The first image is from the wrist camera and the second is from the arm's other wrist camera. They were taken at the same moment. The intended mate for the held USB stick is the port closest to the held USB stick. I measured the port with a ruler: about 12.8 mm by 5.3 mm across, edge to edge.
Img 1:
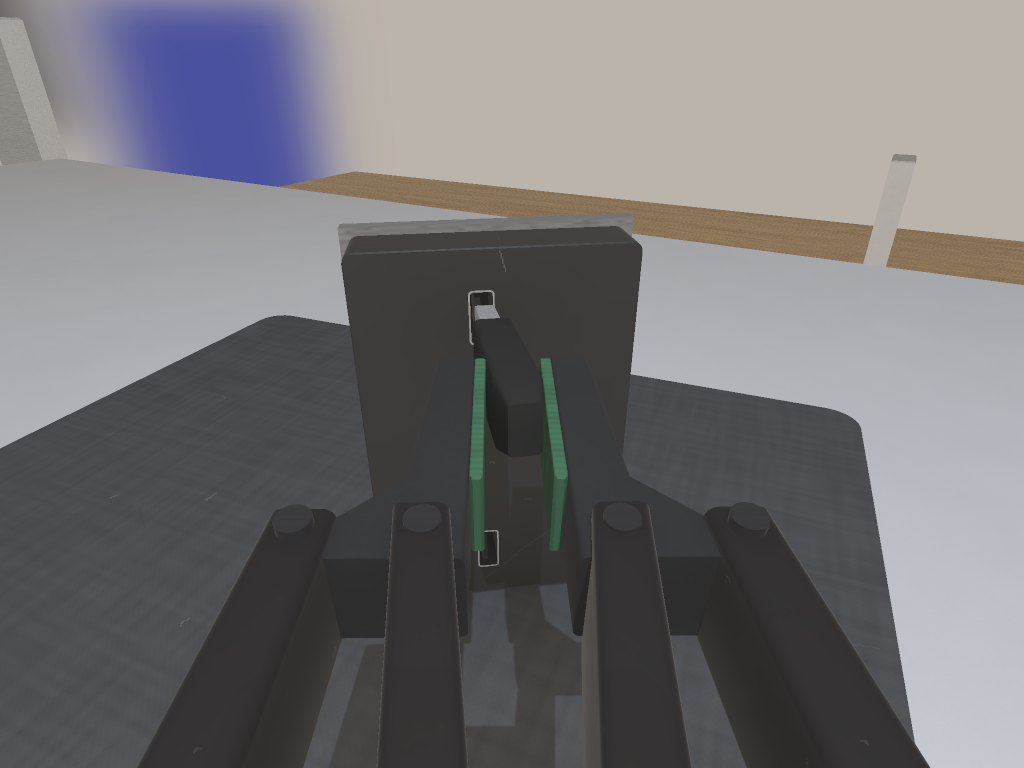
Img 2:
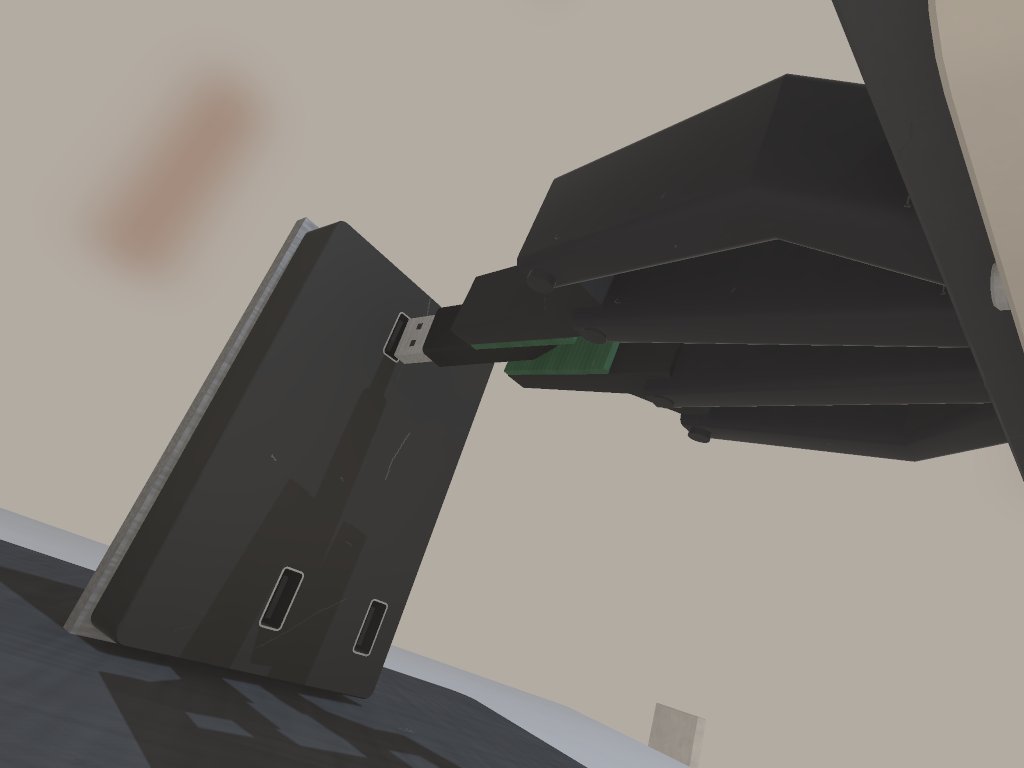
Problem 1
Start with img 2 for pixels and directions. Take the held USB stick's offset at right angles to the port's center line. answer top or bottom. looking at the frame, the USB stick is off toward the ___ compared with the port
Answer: bottom
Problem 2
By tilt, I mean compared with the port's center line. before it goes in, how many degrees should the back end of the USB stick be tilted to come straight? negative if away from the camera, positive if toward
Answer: +4°
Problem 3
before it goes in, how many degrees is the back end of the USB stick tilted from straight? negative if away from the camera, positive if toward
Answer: -4°
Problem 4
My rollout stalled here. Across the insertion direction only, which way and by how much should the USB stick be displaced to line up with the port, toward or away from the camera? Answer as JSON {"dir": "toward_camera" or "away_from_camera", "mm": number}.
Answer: {"dir": "away_from_camera", "mm": 1}
